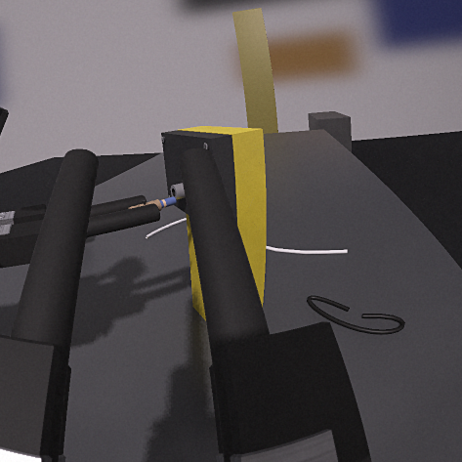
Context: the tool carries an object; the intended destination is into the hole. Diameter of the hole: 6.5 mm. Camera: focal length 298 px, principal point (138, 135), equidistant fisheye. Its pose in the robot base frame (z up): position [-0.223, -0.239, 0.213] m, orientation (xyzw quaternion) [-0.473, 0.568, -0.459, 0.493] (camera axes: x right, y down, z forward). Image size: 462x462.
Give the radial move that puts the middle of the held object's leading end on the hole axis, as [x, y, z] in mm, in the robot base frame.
[3.2, 0.8, 5.0]
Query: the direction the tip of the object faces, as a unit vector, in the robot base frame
[0.34, -0.94, 0.01]
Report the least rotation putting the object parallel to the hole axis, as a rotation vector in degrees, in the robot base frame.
[1, 0, -7]
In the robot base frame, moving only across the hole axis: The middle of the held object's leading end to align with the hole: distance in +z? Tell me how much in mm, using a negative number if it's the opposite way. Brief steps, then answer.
Move down in the image ≈ -5.9 mm, along [-0.32, -0.08, -0.95]
Move away from the camera ≈ 1.5 mm, along [0.92, 0.22, -0.33]
z: -5.9 × -0.95 + 1.5 × -0.33 = 5.1 mm
So: 5.1
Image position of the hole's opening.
(173, 192)
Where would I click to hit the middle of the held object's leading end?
(174, 200)
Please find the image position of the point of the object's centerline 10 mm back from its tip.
(162, 204)
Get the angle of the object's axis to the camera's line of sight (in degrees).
63
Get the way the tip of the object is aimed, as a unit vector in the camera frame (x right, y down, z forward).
[0.91, -0.17, 0.39]
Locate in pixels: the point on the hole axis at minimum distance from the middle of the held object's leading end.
(171, 193)
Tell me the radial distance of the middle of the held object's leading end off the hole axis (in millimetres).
6.0
